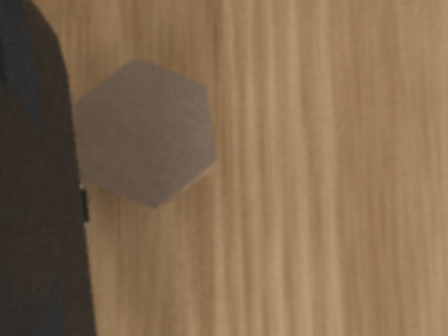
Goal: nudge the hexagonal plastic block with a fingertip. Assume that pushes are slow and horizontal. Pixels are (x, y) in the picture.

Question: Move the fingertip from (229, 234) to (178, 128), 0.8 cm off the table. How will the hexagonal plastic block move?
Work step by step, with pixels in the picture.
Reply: In the picture, it goes mostly up.
The center of mass is at (151, 138). Projected to the push's height, it's at (155, 141).
The push's line passes right of the center of mass.
Pushing up, right of the center of mass, turns it counterclockwise.
Answer: It slides, and turns counterclockwise by about 45° (seen from above).
